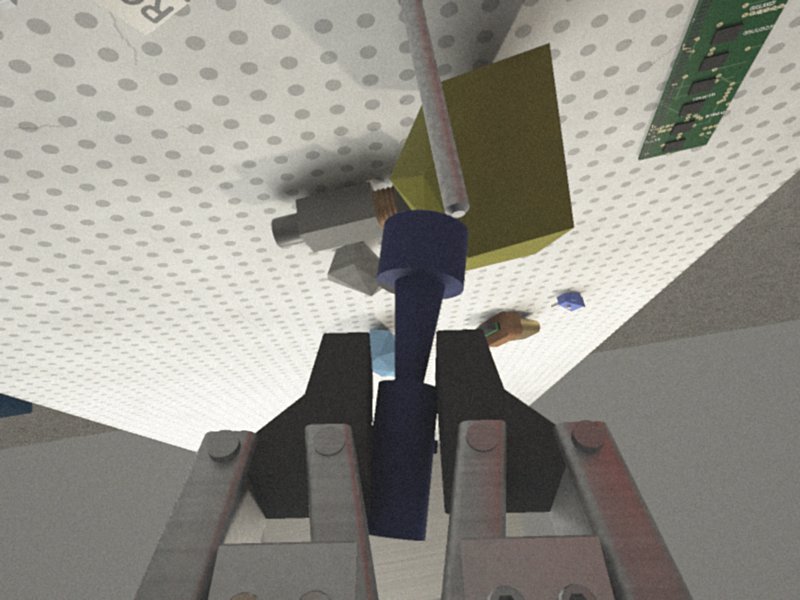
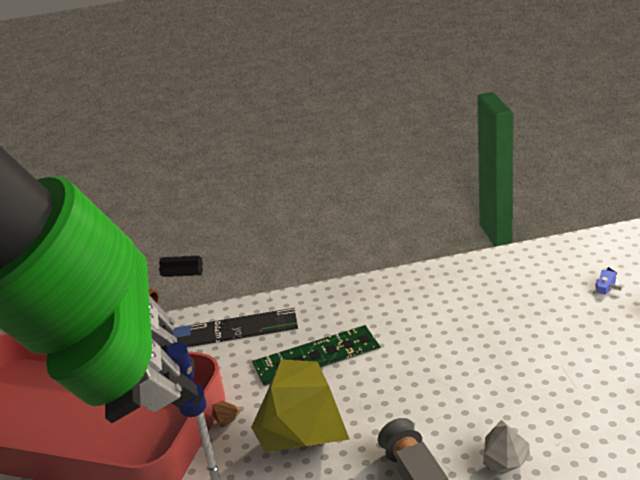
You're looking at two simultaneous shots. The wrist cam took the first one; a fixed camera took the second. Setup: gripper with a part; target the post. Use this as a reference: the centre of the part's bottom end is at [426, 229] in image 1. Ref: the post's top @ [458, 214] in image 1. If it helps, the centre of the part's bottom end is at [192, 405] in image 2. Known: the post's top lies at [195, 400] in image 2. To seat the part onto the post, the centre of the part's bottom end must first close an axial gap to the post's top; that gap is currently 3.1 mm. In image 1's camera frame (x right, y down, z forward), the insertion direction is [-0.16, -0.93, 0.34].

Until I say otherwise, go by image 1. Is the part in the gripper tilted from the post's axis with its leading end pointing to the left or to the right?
right

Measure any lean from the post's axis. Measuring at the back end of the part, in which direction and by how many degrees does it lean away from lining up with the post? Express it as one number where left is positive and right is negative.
+16°

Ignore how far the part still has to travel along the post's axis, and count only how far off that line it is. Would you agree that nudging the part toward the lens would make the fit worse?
Yes

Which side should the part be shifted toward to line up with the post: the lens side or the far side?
the far side

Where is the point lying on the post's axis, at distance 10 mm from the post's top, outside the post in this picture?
[468, 259]

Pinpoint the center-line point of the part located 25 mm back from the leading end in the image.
[412, 352]

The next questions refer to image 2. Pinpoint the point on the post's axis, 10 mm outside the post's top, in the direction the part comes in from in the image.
[192, 388]

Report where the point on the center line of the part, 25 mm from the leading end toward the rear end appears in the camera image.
[186, 381]

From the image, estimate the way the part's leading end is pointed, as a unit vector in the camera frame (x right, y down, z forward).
[0.04, 0.68, 0.73]

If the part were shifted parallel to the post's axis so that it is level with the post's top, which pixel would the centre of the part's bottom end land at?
[193, 409]

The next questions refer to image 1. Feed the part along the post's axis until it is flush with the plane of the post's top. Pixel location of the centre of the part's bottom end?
[423, 215]
